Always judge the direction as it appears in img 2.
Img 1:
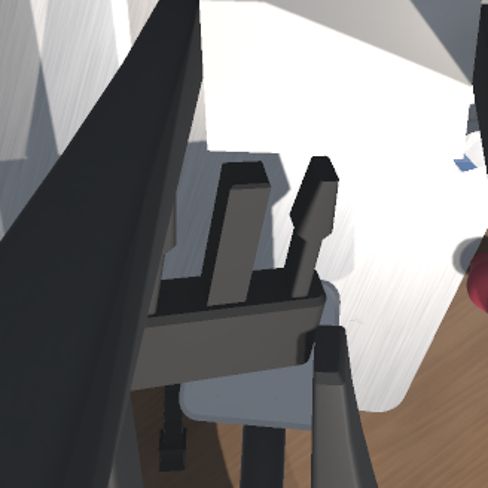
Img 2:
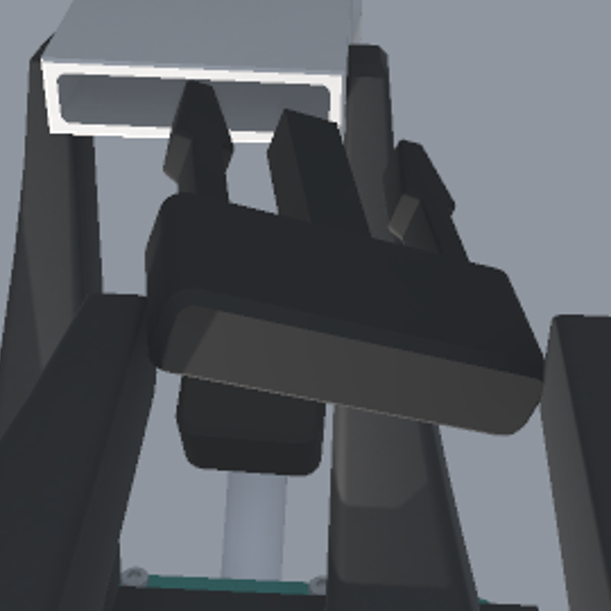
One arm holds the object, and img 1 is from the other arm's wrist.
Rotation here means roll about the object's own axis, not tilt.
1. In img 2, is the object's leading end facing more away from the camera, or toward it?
Away
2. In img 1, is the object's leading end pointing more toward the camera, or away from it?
Toward
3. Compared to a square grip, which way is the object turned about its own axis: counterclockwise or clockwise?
Clockwise
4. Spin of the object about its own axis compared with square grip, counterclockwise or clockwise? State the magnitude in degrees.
Clockwise, 20 degrees
